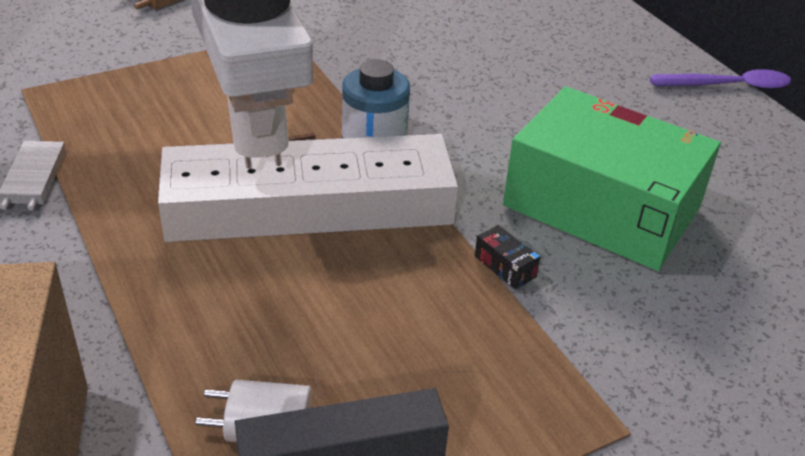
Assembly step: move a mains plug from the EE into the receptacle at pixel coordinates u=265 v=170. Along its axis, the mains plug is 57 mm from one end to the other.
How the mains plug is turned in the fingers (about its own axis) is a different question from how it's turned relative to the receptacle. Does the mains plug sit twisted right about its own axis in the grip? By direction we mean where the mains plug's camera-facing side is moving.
no
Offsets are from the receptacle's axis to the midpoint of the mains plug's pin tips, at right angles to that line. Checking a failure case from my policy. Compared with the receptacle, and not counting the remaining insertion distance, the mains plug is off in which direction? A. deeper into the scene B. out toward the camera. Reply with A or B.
B
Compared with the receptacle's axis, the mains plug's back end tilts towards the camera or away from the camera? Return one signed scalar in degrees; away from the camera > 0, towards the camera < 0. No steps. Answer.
0.0
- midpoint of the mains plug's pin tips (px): (263, 165)
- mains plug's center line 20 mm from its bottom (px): (261, 140)
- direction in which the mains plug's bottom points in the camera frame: [0.00, 0.76, 0.66]
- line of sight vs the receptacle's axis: 52.8°
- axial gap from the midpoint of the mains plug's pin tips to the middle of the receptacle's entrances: 15.0 mm
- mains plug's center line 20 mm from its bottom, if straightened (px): (262, 140)
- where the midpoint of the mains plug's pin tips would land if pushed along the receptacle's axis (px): (265, 184)
